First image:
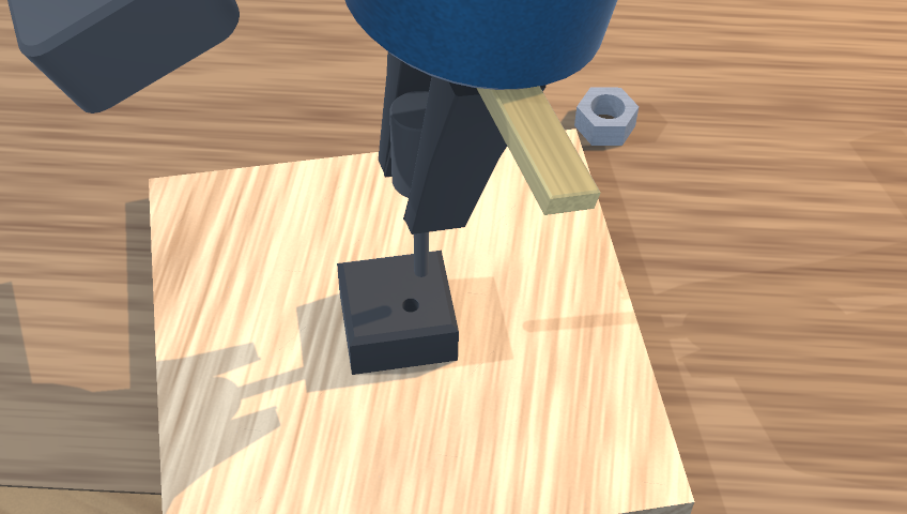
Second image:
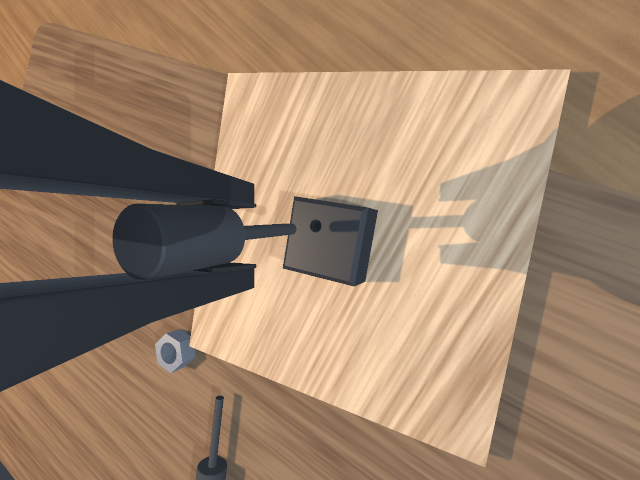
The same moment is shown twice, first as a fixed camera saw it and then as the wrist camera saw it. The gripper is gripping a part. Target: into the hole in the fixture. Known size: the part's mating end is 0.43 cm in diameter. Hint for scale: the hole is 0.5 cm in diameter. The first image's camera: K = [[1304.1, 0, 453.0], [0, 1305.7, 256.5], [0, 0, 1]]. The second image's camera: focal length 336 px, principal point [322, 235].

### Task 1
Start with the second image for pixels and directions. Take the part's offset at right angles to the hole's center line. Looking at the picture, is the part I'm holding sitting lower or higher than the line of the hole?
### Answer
lower
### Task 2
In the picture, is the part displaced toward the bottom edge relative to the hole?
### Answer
Yes
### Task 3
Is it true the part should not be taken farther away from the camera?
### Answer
Yes
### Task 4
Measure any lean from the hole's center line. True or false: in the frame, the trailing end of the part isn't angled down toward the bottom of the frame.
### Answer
False
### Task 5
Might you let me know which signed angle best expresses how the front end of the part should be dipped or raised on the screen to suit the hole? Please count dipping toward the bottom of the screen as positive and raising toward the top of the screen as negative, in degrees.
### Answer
+4°
